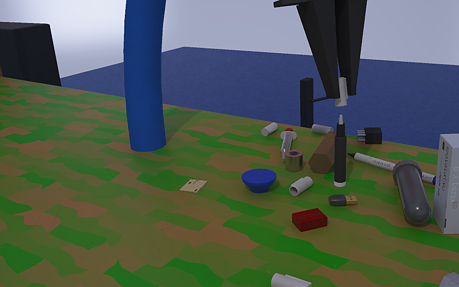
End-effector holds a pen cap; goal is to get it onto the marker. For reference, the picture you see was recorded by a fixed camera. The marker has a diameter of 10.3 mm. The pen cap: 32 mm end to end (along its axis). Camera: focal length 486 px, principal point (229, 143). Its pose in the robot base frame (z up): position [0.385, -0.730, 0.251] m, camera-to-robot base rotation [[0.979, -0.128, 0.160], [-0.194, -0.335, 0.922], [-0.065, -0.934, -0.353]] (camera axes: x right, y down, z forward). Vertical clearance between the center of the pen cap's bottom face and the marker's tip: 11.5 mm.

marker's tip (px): (341, 115)
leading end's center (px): (341, 105)
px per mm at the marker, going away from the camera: 0.3
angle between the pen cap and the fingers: 0 degrees
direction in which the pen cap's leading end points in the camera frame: [0.14, 0.97, 0.18]
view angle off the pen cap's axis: 82 degrees
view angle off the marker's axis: 72 degrees
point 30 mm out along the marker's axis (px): (341, 90)
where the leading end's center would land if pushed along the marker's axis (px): (341, 115)
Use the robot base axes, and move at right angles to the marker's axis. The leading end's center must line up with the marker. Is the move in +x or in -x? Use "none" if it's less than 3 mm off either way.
none
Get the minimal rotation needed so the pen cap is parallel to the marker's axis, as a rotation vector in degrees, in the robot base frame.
[11, 3, 0]
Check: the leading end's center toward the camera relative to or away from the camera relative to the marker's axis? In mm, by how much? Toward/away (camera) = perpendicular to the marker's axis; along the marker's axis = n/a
Unclear from this view: somewhere between 9.0 mm toward and 7.0 mm away. A closer look or another angle would help.
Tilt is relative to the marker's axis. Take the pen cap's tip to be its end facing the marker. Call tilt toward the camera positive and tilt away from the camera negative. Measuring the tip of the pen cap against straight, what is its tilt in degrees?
+9°
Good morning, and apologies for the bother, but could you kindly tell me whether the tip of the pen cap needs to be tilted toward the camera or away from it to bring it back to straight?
Away
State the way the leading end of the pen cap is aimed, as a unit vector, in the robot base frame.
[0.05, -0.19, -0.98]
